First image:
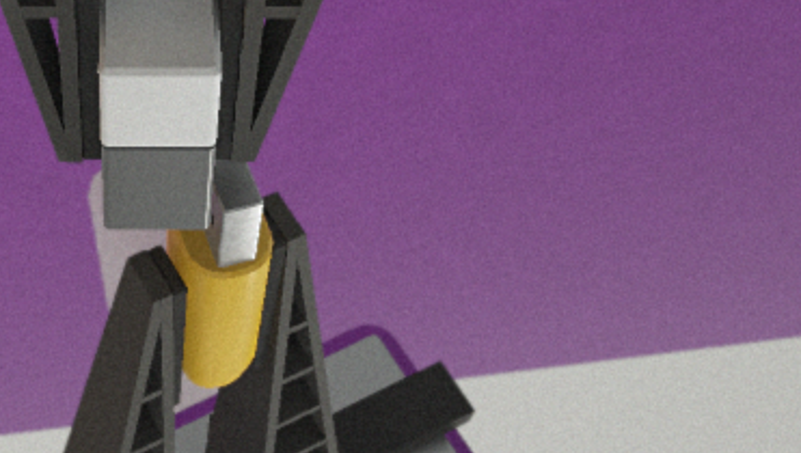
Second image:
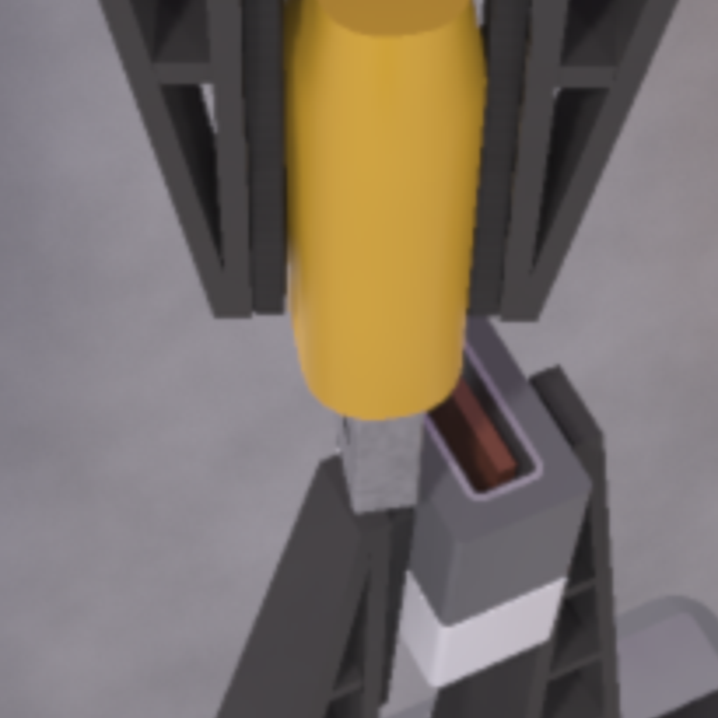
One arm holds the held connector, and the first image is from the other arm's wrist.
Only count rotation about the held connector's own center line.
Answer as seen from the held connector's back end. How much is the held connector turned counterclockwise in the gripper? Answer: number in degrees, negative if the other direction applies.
10.5

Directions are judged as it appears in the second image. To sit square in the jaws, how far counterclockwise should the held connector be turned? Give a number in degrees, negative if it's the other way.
-10.5

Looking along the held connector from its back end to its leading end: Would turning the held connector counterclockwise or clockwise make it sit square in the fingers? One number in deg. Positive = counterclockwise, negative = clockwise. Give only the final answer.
-10.5
